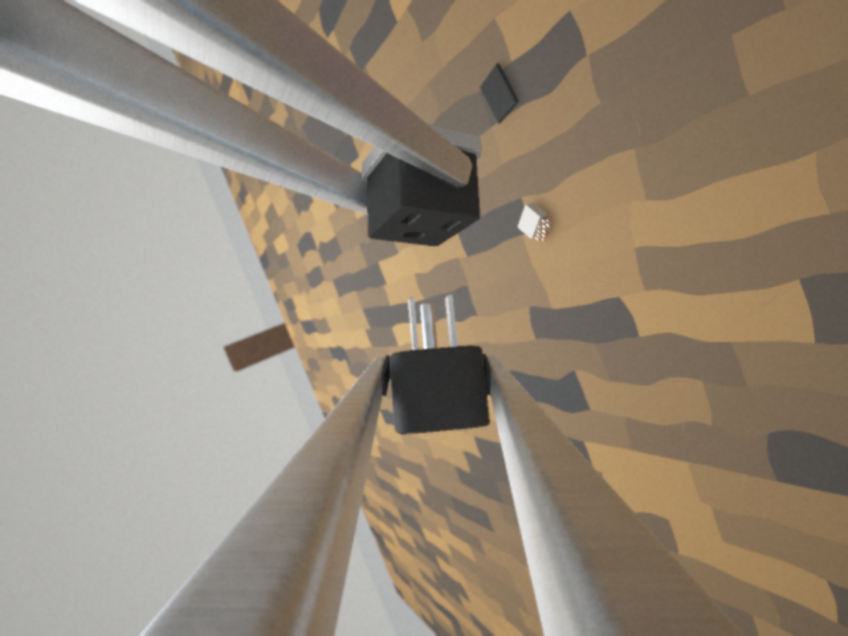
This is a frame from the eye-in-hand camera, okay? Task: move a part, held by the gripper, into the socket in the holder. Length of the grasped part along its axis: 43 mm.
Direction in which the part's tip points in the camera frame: [-0.09, -0.98, 0.16]
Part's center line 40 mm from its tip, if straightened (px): (433, 418)
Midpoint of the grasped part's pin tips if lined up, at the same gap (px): (424, 277)
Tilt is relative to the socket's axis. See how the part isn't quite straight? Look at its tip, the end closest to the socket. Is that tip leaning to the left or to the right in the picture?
Left
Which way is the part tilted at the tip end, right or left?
Left
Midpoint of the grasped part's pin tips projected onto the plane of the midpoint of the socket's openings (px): (426, 259)
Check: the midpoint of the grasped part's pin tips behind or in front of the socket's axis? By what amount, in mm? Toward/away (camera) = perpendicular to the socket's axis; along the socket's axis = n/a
Behind, 30 mm
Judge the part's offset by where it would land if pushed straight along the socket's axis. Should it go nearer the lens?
Yes
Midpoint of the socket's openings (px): (422, 228)
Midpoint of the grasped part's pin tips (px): (428, 300)
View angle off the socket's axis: 69°
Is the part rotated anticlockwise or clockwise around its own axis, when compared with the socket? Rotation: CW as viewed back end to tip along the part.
Anticlockwise
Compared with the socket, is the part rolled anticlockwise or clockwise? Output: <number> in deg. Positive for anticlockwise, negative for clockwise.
22
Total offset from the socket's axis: 30 mm
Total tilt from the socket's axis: 3°
